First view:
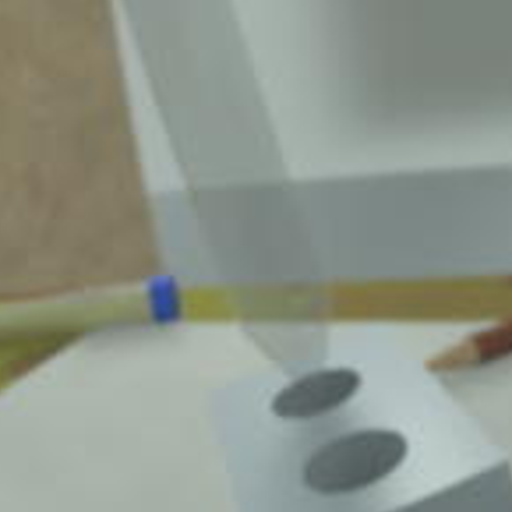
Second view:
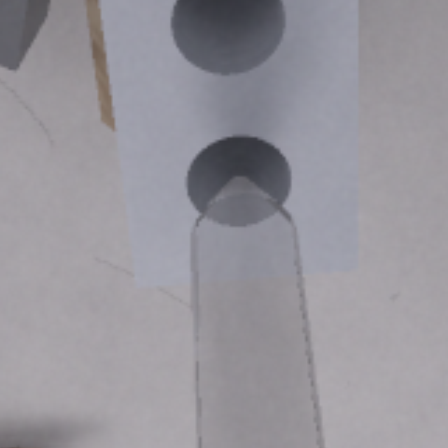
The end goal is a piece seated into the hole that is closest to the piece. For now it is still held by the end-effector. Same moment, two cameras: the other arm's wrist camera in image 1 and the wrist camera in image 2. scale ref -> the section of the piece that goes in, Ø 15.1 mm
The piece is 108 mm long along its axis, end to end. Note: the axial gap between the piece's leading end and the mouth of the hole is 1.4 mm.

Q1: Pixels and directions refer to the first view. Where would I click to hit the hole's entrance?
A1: (316, 392)

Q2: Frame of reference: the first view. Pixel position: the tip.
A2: (313, 385)

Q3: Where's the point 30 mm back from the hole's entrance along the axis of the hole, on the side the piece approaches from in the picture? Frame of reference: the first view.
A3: (253, 224)

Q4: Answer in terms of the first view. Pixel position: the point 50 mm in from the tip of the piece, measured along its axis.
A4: (206, 91)

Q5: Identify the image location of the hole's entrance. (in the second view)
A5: (239, 182)

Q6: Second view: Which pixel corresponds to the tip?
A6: (239, 187)

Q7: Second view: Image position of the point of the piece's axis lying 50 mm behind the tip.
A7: (257, 409)

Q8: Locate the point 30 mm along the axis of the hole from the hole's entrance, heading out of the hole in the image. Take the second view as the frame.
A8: (249, 304)

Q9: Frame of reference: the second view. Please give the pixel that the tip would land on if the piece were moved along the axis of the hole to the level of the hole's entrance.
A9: (239, 182)

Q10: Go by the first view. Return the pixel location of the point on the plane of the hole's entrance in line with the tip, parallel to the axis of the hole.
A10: (316, 392)

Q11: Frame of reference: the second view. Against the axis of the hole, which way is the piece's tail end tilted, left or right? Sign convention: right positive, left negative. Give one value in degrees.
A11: 0
